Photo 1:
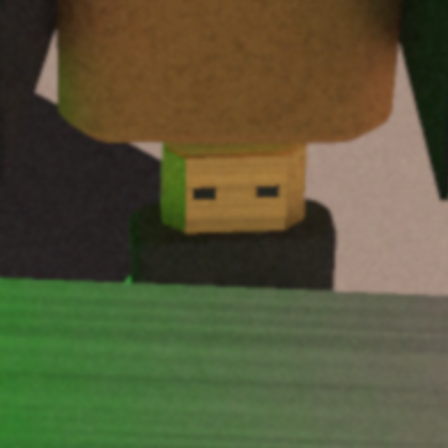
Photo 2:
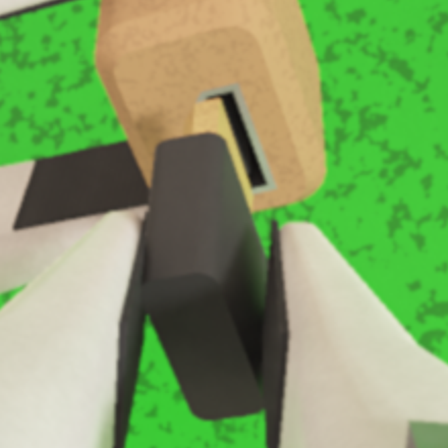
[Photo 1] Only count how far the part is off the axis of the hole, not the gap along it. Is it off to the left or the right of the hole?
right
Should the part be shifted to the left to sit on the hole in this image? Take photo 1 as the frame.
Yes
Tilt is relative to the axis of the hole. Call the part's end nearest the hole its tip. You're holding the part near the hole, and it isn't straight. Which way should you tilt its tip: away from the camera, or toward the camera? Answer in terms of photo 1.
toward
